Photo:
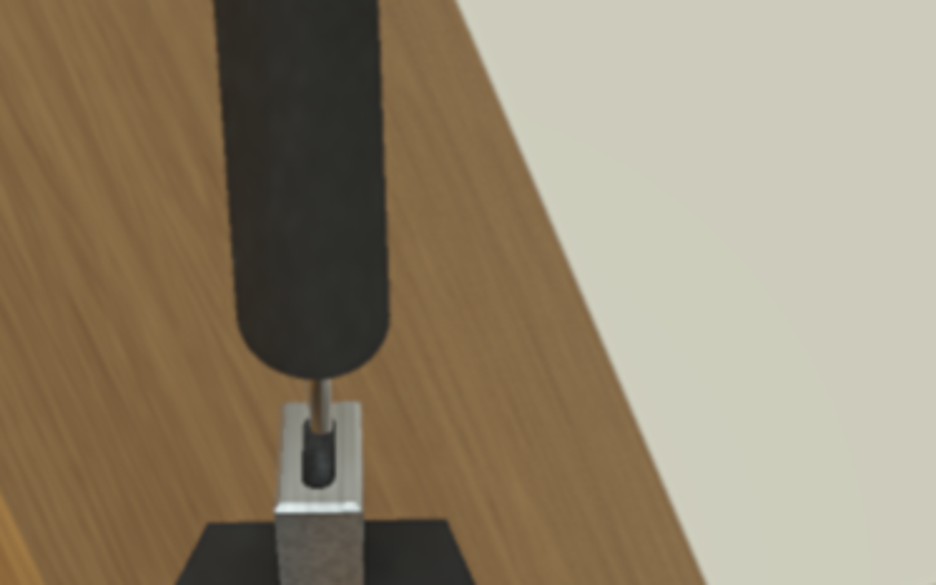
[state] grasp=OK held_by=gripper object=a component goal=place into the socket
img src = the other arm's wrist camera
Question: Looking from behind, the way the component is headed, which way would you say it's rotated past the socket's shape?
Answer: Counterclockwise.
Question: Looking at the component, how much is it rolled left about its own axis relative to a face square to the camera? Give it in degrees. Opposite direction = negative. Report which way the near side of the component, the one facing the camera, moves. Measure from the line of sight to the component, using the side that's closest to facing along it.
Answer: -3
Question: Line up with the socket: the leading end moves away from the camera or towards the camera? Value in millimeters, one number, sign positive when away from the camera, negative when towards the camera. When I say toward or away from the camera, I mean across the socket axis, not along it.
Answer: 2.6
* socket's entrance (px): x=318, y=450
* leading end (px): x=317, y=400
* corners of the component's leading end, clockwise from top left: x=303, y=369, x=324, y=367, x=333, y=434, x=311, y=436
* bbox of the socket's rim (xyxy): [300, 414, 336, 489]
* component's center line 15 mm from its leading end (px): x=306, y=183
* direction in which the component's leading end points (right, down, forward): [0.02, 0.67, 0.74]
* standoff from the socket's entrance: 6.4 mm
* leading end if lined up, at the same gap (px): x=314, y=375
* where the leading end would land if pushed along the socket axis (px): x=322, y=476
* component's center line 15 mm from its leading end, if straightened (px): x=306, y=183
